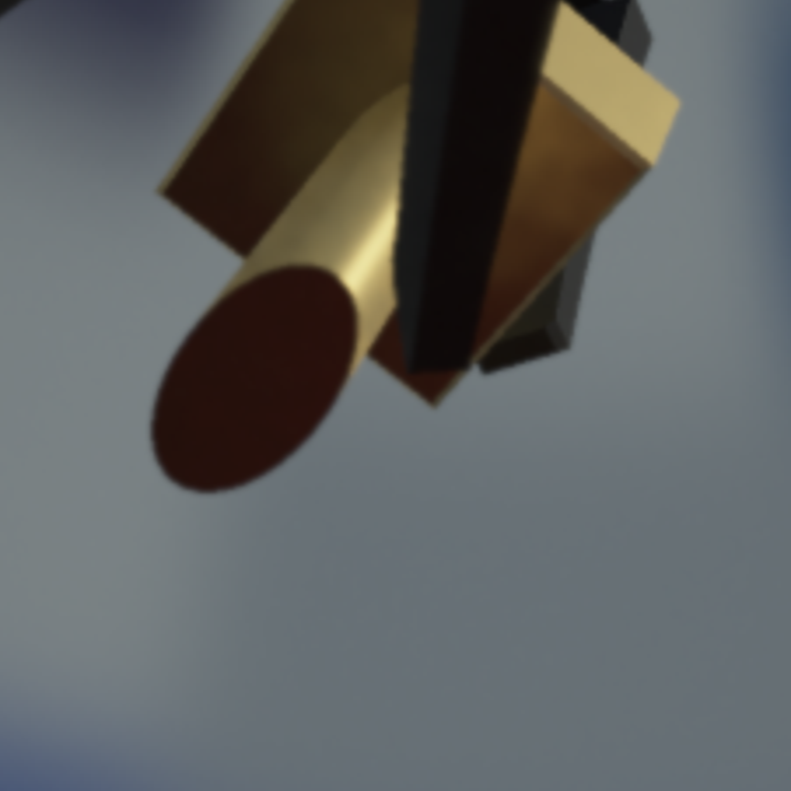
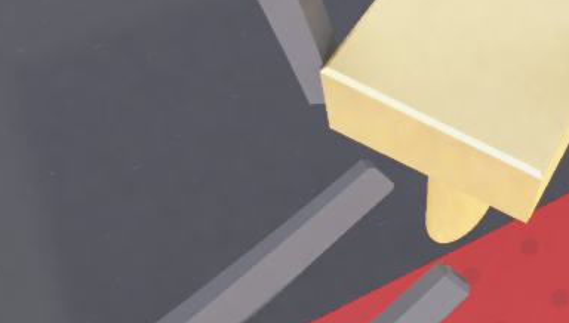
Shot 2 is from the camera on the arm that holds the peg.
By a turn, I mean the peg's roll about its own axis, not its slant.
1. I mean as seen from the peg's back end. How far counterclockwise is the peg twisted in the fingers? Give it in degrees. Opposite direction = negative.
-30

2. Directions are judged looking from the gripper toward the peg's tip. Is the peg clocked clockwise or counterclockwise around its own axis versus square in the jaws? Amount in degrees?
30° clockwise

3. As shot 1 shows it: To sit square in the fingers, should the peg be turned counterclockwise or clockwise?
clockwise
